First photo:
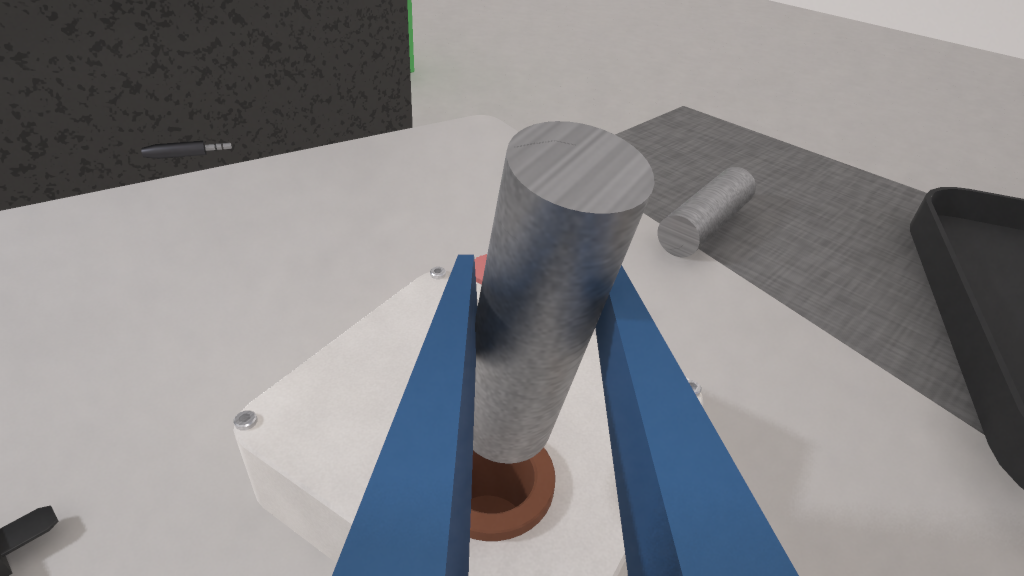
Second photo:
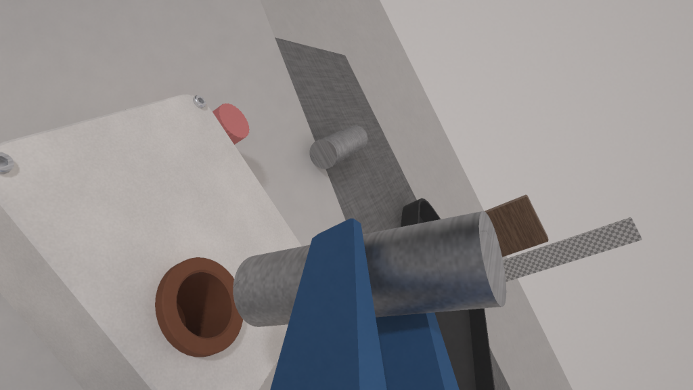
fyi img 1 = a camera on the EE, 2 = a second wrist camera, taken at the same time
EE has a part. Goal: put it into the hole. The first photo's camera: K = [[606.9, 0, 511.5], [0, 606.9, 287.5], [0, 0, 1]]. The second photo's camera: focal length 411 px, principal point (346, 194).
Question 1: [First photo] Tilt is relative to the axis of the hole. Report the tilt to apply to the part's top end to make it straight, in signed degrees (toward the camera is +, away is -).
-8.9°

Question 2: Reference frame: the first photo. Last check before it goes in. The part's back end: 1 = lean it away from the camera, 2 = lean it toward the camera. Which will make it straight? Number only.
1

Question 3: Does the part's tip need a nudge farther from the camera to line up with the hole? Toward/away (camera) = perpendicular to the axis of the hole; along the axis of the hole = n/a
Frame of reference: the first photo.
Yes

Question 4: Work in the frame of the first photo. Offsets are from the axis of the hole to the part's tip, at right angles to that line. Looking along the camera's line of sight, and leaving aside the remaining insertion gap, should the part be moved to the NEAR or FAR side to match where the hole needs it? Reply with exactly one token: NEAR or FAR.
FAR

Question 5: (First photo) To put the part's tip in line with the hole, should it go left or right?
Left

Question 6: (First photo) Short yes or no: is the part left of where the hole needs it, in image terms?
No

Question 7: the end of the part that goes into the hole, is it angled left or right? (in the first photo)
left

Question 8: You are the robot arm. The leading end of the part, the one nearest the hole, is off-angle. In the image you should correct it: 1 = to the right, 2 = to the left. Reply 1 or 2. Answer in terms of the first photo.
1
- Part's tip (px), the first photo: (504, 419)
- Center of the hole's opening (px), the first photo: (491, 472)
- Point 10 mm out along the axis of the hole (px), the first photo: (493, 447)
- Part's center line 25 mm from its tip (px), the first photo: (524, 353)
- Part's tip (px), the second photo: (259, 290)
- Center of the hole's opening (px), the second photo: (207, 303)
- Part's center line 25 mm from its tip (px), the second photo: (326, 280)
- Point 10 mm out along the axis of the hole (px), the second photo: (227, 294)
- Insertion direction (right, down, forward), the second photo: [-0.80, 0.40, 0.45]
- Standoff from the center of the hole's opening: 22.4 mm
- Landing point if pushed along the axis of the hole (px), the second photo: (211, 310)
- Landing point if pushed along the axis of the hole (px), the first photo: (500, 478)

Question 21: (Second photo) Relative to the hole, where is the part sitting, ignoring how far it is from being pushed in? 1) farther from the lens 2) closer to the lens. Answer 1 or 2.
1

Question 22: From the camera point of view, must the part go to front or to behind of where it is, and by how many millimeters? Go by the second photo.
To front, 0.8 mm
